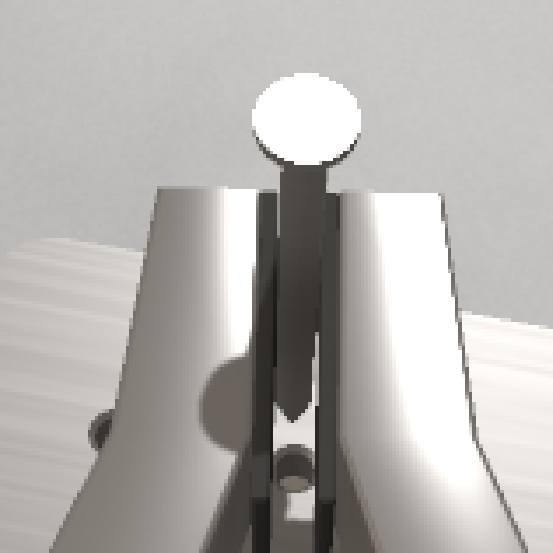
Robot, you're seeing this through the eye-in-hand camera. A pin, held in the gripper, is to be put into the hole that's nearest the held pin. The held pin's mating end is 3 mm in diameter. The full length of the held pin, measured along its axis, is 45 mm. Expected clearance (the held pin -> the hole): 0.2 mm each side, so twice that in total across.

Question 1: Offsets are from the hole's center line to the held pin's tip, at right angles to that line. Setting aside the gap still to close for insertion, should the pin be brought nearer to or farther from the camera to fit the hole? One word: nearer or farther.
nearer
